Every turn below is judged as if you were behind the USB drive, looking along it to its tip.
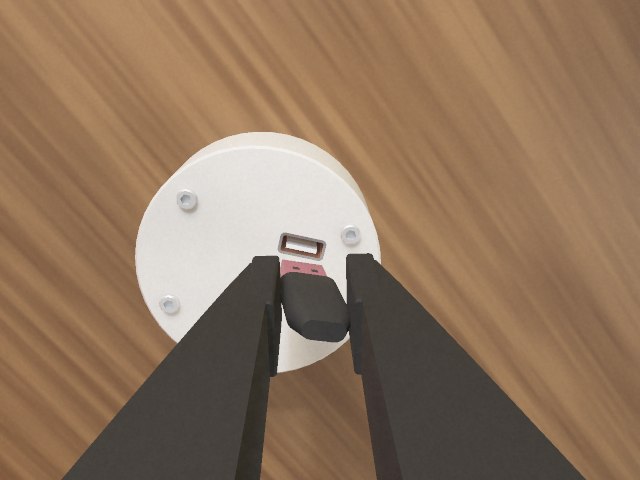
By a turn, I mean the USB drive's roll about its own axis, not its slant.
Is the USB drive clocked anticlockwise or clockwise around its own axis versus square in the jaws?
Clockwise

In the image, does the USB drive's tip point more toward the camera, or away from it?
Away
